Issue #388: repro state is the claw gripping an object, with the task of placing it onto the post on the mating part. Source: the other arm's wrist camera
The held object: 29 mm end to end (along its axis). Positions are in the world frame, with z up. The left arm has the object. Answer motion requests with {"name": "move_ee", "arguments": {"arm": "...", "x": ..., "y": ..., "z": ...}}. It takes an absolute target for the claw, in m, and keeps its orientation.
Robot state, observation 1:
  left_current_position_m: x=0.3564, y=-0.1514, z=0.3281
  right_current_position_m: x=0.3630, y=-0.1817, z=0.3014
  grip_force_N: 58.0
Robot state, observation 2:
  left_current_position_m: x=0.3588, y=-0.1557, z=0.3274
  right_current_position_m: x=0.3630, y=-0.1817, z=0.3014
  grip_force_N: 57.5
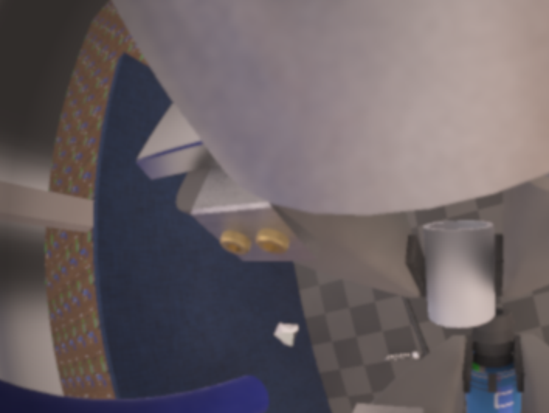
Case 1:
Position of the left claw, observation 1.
x=0.3564, y=-0.1514, z=0.3281
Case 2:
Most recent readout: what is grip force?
57.5 N
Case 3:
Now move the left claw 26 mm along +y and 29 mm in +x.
{"name": "move_ee", "arguments": {"arm": "left", "x": 0.3878, "y": -0.1297, "z": 0.3274}}
